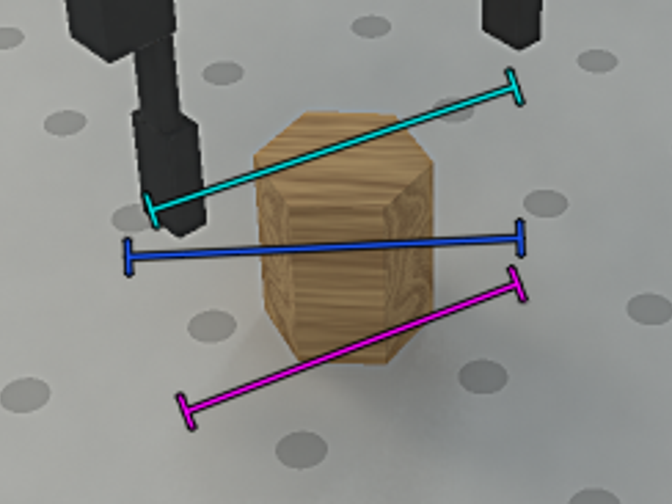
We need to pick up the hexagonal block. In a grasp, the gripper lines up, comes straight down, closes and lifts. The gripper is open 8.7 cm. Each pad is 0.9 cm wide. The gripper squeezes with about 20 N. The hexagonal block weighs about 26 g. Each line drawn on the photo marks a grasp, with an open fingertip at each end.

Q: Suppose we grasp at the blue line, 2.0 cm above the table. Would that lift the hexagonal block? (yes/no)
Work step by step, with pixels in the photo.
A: Open fingertips: [128, 256] and [520, 238]
Way in: clear.
The fingers overlap it by 2.5 cm from their tips.
Width at the pads: 3.7 cm
Once gripped, the pads press on it head-on.
Weight: about 26 g
Center of mass: [346, 238], 0.1 cm horizontally from the middle of where it's gripped
The pads can hold that.
Answer: yes
